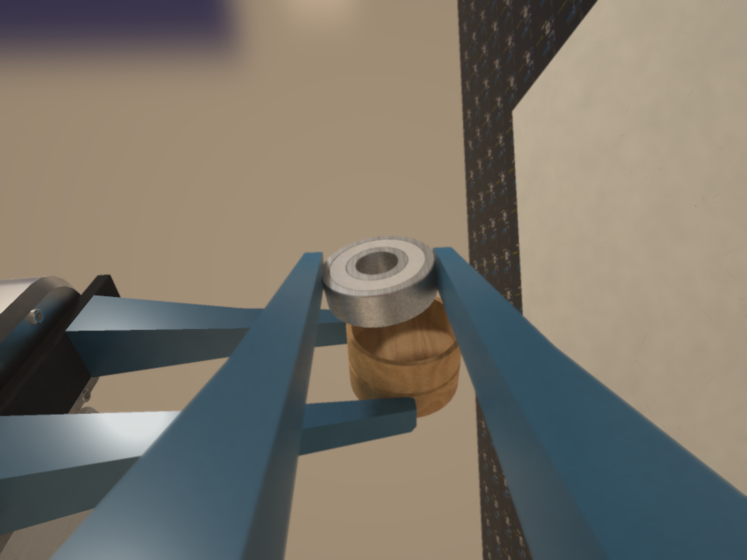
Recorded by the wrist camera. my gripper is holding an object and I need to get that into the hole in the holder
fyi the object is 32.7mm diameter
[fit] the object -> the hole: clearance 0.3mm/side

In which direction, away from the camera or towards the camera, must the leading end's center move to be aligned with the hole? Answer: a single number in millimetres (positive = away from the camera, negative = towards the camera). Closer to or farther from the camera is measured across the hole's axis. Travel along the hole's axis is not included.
+0.6
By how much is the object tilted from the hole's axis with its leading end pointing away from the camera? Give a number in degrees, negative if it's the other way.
0
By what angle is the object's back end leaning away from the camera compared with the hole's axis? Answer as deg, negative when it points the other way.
0
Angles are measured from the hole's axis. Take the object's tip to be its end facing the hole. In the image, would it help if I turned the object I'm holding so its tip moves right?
No
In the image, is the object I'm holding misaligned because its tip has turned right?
Yes
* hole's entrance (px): [404, 323]
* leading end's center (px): [382, 291]
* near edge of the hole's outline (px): [405, 361]
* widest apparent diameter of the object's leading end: 111 px
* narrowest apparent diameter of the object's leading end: 62 px
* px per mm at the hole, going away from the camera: 2.0
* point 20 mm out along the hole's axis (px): [405, 269]
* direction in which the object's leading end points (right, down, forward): [0.16, 0.83, 0.54]
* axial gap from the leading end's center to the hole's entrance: 12.7 mm
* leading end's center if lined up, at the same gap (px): [405, 290]
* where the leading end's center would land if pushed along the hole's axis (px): [382, 325]
